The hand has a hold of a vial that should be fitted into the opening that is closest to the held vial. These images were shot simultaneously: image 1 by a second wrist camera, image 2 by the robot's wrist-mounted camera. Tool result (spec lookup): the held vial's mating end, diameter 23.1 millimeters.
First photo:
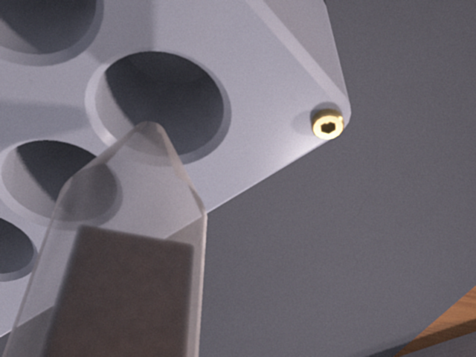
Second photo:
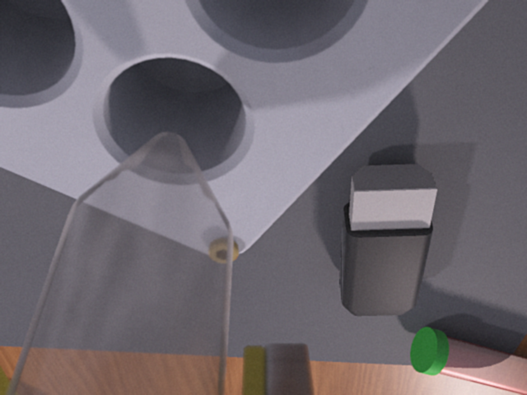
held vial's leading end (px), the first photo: (149, 133)
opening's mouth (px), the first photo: (158, 112)
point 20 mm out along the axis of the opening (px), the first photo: (145, 184)
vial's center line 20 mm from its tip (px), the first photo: (133, 213)
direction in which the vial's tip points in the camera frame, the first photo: [0.00, -0.69, 0.72]
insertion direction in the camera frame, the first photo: [0.00, -0.69, 0.72]
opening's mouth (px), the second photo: (174, 125)
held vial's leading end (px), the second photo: (169, 145)
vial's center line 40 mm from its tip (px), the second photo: (127, 358)
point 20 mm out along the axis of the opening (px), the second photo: (158, 204)
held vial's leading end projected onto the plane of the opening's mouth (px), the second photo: (174, 121)
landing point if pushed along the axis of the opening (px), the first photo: (154, 111)
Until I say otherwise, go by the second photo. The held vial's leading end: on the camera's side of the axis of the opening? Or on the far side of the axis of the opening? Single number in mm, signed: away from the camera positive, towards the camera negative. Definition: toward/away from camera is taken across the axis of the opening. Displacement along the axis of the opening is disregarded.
-0.9
